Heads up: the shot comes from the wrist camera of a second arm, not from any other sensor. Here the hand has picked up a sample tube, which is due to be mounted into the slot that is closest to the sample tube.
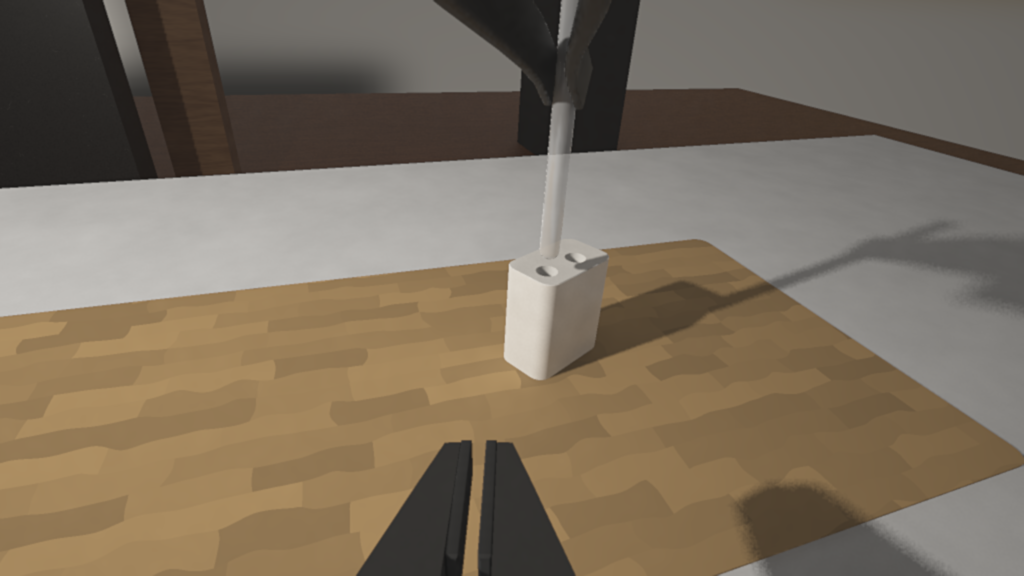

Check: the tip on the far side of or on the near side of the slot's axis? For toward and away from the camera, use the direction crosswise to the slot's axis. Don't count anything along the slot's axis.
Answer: Near side
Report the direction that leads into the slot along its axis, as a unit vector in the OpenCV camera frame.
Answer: [-0.05, 0.86, 0.51]
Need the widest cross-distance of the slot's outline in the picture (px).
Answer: 23
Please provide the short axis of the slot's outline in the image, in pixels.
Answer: 11
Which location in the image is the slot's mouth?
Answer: (546, 271)
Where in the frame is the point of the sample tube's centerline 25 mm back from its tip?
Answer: (554, 201)
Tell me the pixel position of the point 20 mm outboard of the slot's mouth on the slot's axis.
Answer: (551, 228)
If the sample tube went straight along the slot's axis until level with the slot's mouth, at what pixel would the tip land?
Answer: (547, 275)
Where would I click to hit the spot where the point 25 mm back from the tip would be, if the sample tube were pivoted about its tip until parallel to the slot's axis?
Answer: (554, 201)
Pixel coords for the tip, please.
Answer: (548, 258)
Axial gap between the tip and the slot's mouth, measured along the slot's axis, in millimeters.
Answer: 8 mm
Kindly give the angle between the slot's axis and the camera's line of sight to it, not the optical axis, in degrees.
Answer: 62
